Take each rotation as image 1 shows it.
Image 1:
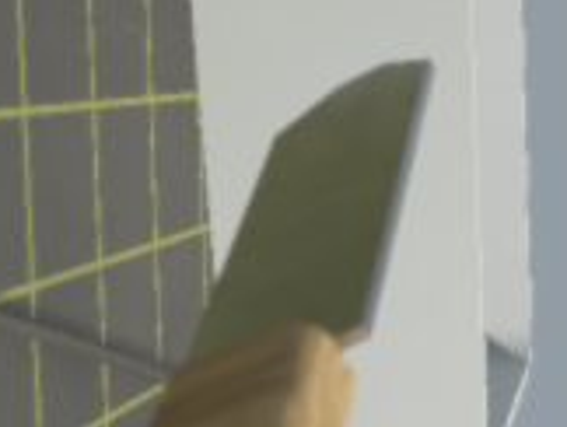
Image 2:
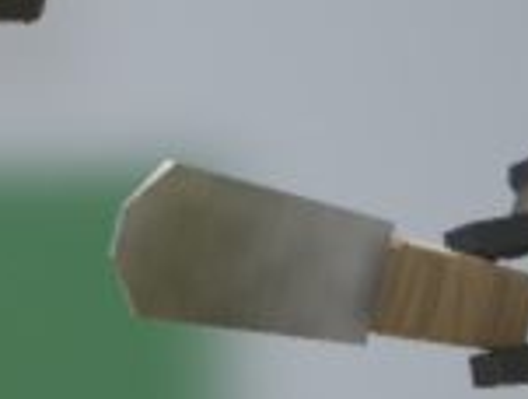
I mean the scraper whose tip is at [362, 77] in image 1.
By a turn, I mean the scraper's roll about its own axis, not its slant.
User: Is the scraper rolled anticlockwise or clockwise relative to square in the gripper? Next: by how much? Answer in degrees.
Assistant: anticlockwise, 26.6 degrees
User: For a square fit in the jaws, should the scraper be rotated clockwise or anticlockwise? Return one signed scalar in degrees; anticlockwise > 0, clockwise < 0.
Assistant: -26.6
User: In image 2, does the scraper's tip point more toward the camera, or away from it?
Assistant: toward
